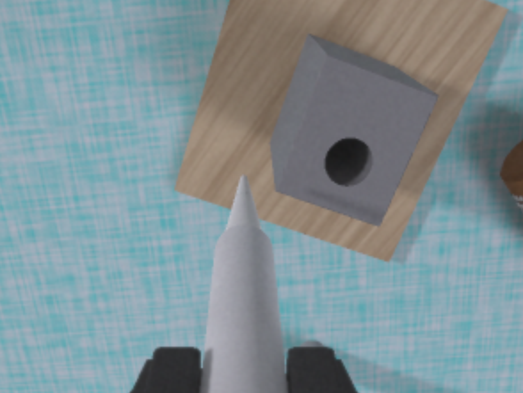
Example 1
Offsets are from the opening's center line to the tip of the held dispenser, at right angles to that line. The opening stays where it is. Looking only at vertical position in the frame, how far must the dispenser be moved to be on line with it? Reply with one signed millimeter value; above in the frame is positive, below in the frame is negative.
+1.4 mm
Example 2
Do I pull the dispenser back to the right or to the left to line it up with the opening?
right
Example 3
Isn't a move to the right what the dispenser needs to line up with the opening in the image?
Yes
